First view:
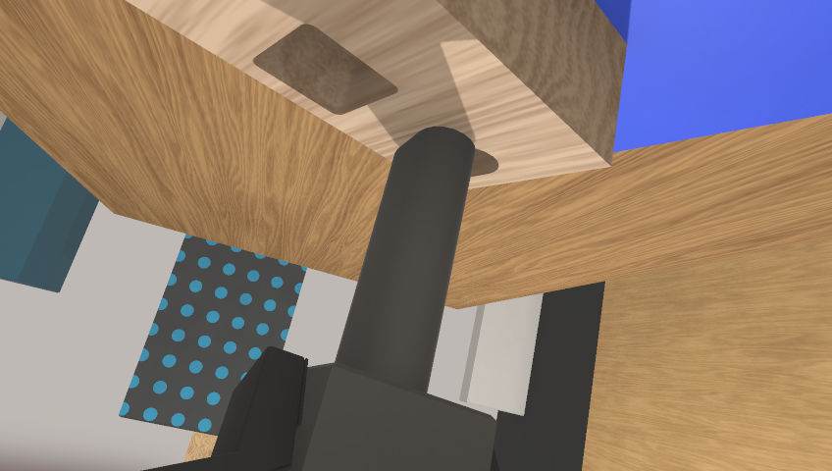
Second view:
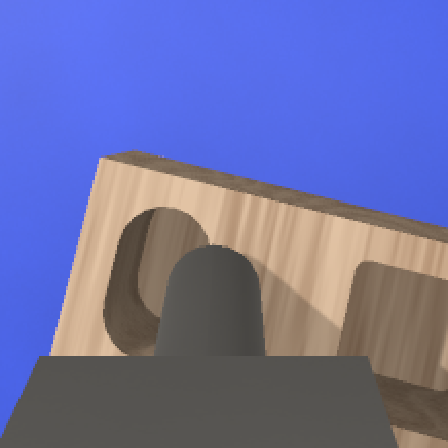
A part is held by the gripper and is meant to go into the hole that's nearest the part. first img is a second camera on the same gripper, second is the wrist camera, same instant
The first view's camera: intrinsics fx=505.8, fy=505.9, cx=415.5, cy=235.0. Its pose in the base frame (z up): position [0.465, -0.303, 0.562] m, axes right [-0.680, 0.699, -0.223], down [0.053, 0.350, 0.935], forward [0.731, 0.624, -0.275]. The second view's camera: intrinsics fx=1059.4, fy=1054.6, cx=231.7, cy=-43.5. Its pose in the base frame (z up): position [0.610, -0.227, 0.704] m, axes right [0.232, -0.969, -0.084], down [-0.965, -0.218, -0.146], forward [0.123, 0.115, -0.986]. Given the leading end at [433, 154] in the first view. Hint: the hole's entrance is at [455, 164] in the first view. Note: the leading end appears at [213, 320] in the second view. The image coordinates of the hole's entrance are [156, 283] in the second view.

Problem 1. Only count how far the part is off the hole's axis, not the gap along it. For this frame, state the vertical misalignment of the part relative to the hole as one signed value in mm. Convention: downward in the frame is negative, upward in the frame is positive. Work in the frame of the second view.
-6.1 mm
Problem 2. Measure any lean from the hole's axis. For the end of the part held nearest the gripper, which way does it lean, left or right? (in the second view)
right
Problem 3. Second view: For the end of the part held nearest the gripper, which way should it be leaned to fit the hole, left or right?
left
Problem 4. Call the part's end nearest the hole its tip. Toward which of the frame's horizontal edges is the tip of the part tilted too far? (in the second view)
Toward the top edge
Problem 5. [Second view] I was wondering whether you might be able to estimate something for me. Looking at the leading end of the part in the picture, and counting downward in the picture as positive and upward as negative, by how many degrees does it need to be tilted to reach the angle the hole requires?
+9°
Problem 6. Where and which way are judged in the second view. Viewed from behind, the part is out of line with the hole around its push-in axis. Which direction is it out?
Counterclockwise
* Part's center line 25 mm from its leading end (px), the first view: [415, 229]
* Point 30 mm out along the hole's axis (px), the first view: [435, 254]
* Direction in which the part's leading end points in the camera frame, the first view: [0.21, -0.87, 0.44]
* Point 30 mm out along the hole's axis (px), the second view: [128, 312]
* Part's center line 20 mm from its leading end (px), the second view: [211, 362]
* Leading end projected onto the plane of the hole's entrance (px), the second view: [215, 316]
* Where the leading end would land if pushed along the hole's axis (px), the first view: [436, 143]
